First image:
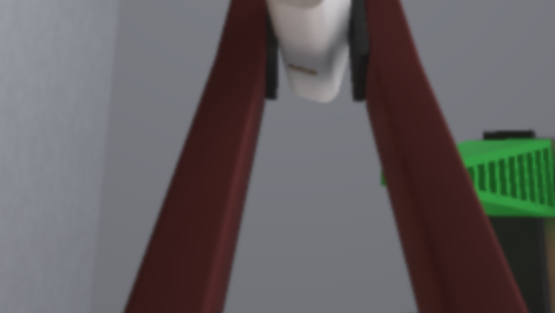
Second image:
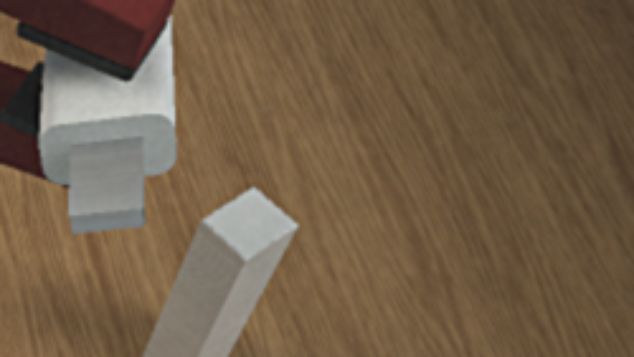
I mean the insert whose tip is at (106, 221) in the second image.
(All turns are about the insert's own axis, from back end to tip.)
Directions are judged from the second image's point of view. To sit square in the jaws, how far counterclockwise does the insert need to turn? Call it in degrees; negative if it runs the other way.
-17
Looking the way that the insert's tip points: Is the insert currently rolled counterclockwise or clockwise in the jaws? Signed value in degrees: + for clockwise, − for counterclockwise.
17
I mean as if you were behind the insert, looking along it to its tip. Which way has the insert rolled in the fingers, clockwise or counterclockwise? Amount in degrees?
clockwise, 17 degrees
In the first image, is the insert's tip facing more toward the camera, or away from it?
away
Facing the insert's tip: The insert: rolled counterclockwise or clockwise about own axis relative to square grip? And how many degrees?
counterclockwise, 17 degrees
